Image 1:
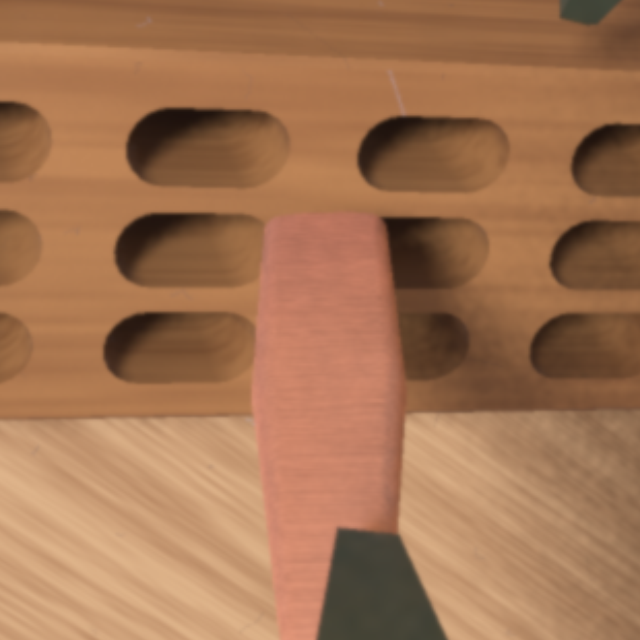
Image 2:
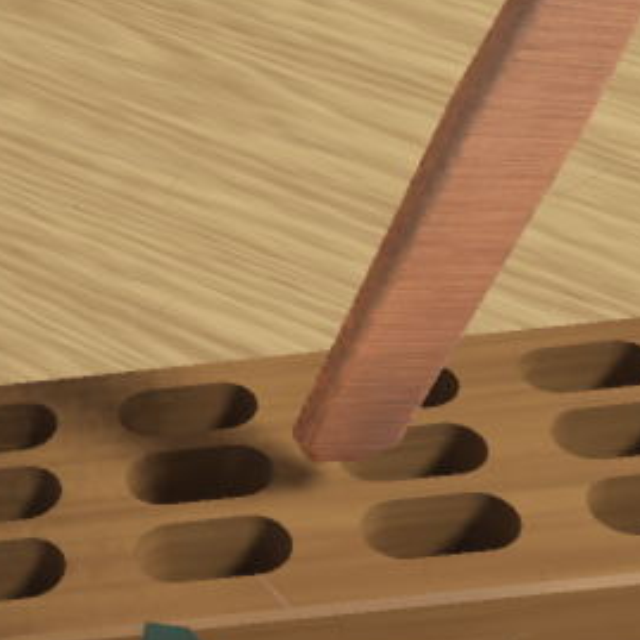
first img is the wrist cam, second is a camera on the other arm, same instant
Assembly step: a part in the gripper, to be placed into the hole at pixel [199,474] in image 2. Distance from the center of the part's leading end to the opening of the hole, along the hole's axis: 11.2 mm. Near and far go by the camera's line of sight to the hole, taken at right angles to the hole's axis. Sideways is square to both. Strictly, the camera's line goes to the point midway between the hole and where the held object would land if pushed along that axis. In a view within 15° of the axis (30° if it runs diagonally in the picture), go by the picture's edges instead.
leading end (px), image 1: (324, 223)
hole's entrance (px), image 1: (415, 253)
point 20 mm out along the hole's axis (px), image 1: (459, 320)
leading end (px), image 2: (336, 453)
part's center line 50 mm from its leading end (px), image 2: (495, 156)
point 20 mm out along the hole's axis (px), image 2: (196, 375)
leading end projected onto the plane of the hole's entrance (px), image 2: (331, 507)
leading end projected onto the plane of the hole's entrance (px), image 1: (304, 188)
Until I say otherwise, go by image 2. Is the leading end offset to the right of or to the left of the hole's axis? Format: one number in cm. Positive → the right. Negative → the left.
+2.06
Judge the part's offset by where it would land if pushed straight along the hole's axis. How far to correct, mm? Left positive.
20.6 mm
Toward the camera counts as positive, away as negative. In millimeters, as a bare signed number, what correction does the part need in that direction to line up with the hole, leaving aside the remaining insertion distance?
-6.8
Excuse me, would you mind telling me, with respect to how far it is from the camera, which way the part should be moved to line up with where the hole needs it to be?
Farther from the camera
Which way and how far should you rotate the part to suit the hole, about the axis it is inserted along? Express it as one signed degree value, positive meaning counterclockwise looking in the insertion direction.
-9.3°
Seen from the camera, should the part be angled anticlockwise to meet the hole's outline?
No
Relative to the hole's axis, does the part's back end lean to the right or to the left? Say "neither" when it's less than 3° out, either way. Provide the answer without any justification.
right
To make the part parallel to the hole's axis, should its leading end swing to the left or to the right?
right
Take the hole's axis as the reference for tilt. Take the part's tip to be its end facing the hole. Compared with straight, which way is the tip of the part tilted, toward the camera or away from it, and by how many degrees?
Away from the camera, 3.6°
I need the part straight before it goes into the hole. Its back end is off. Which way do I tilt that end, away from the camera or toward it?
Away from the camera.
